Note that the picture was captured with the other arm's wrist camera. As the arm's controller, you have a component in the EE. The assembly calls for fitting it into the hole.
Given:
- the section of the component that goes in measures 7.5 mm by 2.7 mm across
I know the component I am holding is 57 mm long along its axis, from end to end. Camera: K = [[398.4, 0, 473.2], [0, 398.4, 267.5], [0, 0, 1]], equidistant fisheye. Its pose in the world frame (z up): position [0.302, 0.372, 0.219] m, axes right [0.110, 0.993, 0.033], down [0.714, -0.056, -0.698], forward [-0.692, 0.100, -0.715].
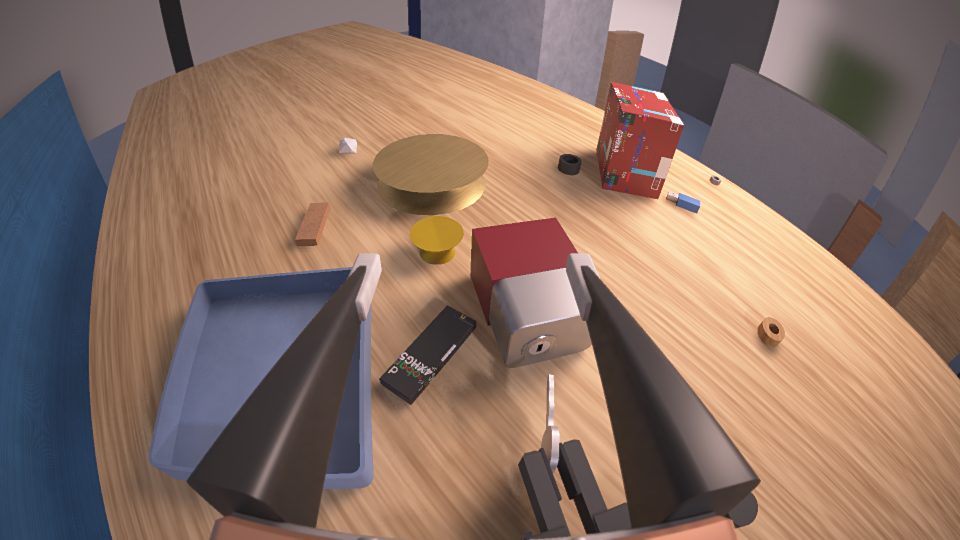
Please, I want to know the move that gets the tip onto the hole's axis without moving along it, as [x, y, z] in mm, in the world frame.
[-0.1, 0.8, -0.9]

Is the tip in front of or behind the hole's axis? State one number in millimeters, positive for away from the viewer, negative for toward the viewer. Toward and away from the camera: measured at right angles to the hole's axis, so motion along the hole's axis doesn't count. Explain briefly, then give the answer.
Tip at (550, 375), hole at (539, 347)
Gap along the axis ≈ 20.1 mm
Pushed straight in, it lands at (538, 347)
Its miss has a component of 0.9 px toward the viewer
Scale that way ≈ 0.78 px/mm
Offset = 0.9 / 0.78 = 1.2 mm
So: -1.2

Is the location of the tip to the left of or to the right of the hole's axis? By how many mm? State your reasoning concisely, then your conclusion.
Tip at (550, 375), hole at (539, 347)
Gap along the axis ≈ 20.1 mm
Pushed straight in, it lands at (538, 347)
Its miss has a component of 0.6 px to the left
Scale that way ≈ 1.68 px/mm
Offset = 0.6 / 1.68 = 0.4 mm
So: 0.4 mm left

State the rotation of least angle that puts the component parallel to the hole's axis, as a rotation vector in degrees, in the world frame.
[0, -1, 21]

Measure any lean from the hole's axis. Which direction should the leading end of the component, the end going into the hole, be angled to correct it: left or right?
left
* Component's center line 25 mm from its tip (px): (550, 415)
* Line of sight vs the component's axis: 62°
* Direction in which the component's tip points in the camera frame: [0.11, -0.72, 0.68]
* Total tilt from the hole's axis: 21°
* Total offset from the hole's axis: 1.2 mm
